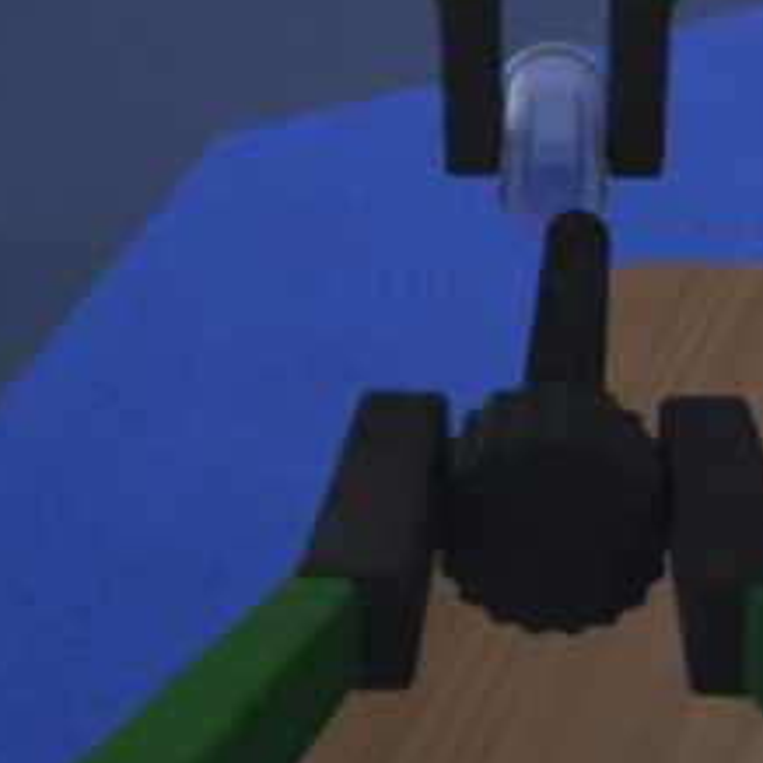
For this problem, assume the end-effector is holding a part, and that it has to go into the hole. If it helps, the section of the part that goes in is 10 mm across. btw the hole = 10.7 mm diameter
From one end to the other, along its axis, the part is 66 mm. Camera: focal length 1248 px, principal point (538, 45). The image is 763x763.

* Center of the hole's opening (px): (553, 191)
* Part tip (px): (577, 237)
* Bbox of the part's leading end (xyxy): [546, 208, 609, 265]
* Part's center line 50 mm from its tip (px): (559, 439)
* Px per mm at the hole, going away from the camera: 5.3
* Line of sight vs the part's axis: 27°
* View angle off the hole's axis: 27°
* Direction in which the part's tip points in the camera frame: [0.07, -0.31, 0.95]
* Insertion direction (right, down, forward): [0.02, -0.35, 0.93]
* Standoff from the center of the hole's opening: 25 mm
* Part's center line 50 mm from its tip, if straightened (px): (583, 458)
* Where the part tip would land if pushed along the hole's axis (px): (576, 164)
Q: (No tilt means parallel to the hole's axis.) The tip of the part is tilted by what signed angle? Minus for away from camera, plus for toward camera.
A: -3°
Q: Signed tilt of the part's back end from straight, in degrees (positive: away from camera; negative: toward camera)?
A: -3°
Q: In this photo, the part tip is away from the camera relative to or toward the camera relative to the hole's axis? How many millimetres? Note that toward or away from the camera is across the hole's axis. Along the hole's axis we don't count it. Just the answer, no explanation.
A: Toward, 5 mm
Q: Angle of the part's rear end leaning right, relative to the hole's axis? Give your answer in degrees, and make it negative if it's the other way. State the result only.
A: -3
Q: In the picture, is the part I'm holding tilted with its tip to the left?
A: No
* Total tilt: 4°
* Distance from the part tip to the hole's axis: 6 mm
